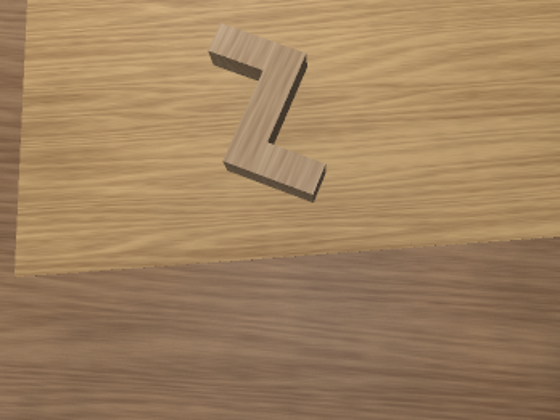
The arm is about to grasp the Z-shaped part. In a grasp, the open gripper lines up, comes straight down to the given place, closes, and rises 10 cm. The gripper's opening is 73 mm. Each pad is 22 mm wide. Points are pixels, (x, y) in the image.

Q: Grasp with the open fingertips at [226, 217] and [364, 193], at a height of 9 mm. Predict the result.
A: It slips out as the fingers close.
